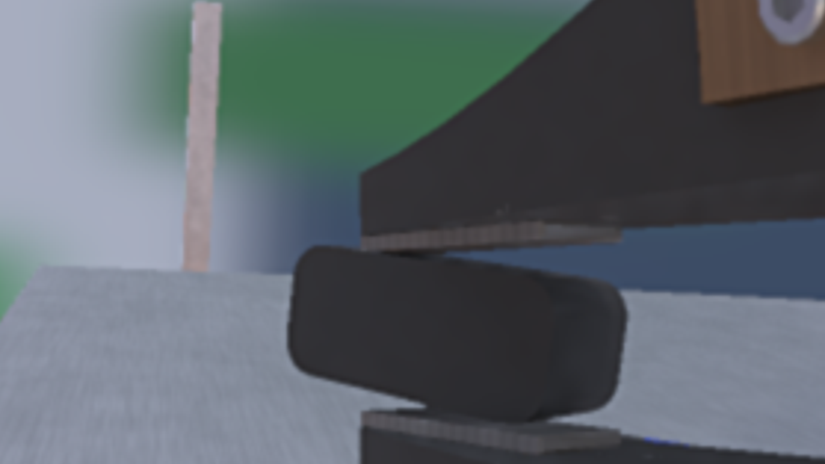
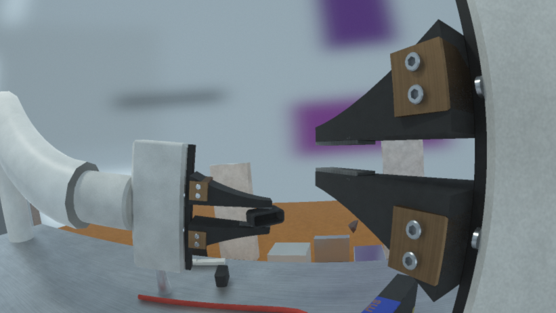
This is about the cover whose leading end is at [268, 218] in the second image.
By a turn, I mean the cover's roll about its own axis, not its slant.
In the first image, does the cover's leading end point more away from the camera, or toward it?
away
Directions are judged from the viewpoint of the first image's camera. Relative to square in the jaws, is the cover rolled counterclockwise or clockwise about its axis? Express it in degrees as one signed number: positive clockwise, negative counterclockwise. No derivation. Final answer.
+9
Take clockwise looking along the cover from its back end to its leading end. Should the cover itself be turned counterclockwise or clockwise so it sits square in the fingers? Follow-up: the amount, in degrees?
9° counterclockwise
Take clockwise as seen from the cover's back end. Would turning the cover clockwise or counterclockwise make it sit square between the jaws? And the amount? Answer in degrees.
9° counterclockwise
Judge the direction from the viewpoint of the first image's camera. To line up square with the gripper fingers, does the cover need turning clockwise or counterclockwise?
counterclockwise
